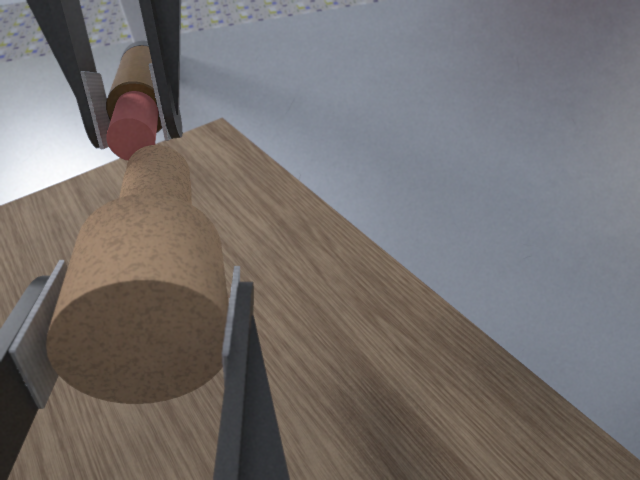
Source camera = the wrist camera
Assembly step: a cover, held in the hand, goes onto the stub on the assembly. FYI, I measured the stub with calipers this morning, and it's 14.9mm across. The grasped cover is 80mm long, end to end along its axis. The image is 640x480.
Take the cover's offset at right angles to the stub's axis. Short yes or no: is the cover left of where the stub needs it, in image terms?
No
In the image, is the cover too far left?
No
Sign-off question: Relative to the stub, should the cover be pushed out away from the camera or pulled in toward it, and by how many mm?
In toward the camera, 9 mm
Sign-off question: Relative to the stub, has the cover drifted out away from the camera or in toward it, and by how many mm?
Out away from the camera, 9 mm
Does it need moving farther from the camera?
No.
